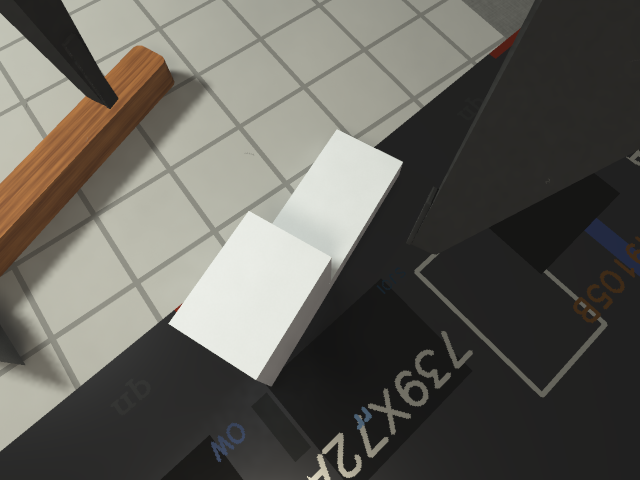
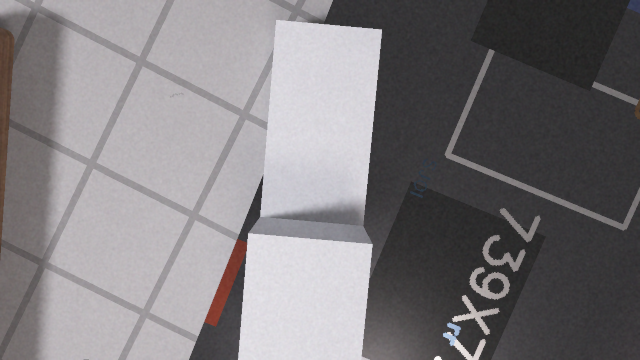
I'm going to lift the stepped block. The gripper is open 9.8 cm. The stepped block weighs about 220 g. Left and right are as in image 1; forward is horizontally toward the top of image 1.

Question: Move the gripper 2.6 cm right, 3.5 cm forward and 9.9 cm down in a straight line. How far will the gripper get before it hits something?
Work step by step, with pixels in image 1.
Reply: Path of the gripper's tip: (252, 166) to (334, 202)
Height above the table: 14.5 cm to 4.6 cm
Nothing is in the way.
Answer: All the way
